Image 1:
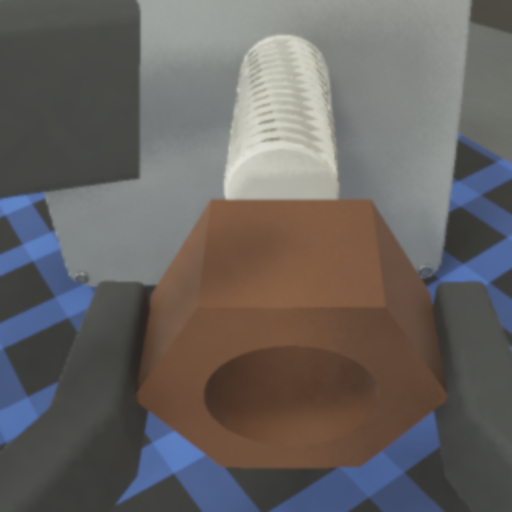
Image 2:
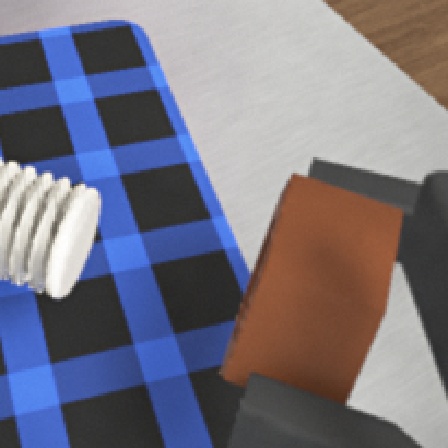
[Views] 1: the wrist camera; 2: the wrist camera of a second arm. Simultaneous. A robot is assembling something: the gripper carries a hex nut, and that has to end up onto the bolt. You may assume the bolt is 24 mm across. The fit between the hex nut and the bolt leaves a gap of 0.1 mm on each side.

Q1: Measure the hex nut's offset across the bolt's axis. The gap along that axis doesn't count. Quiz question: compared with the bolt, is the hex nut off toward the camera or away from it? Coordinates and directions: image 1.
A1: Toward it
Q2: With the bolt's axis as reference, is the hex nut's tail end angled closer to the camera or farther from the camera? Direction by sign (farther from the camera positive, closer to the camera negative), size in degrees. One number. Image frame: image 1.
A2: 3
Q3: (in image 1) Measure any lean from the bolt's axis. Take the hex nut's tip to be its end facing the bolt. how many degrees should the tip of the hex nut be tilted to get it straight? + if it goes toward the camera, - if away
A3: -3°
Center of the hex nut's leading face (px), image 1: (291, 293)
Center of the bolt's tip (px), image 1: (281, 194)
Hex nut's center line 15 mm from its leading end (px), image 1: (291, 369)
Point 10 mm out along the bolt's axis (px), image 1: (281, 225)
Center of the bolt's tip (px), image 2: (80, 244)
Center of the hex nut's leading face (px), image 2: (254, 277)
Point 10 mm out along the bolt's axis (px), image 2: (126, 260)
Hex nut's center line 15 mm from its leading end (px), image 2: (331, 305)
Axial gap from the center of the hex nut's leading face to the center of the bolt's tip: 0.0349 m
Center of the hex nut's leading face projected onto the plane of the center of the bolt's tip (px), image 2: (84, 220)
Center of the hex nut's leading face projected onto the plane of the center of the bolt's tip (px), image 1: (291, 170)
